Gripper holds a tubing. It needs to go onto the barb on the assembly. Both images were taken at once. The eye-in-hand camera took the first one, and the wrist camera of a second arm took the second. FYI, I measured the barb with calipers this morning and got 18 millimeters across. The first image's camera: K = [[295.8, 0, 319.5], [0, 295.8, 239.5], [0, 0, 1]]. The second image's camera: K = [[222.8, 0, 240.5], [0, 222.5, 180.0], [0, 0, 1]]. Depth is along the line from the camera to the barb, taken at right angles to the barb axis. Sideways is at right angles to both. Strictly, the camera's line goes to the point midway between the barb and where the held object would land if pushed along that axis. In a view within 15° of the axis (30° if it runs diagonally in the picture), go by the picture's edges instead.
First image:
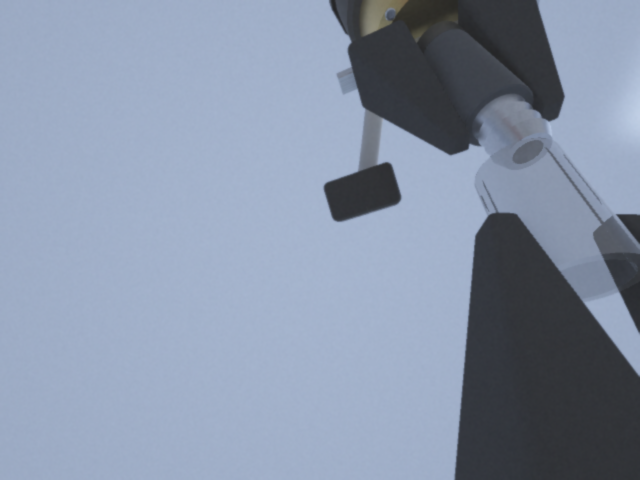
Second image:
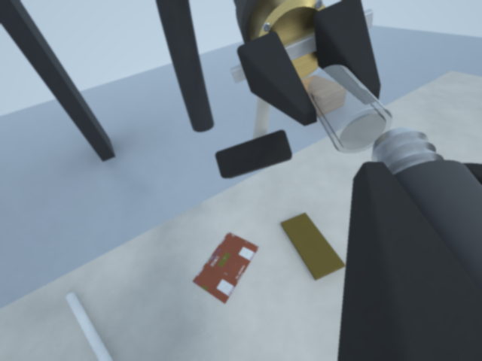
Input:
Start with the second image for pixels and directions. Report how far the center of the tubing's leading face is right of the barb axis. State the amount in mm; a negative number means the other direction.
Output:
-7.7
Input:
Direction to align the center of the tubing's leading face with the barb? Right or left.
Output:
right
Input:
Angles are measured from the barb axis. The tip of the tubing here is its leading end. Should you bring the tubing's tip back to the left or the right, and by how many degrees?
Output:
The left, 7°
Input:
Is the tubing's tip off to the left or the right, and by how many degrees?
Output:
The right, 7°
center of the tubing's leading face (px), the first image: (516, 171)
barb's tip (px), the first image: (527, 152)
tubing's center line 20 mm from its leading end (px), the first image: (546, 222)
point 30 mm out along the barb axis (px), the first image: (590, 223)
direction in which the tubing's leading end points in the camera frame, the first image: [0.02, -0.79, 0.61]
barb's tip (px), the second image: (393, 141)
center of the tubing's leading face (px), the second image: (362, 132)
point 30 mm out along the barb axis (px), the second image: (366, 97)
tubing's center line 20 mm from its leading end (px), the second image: (342, 106)
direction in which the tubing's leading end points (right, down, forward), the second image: [0.11, 0.75, -0.65]
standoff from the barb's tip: 8.4 mm
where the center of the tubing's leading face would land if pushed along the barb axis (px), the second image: (369, 147)
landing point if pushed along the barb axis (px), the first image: (502, 154)
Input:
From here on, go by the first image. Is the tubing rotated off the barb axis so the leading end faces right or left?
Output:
right
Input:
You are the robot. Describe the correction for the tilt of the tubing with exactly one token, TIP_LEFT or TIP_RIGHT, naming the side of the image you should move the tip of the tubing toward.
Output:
TIP_LEFT
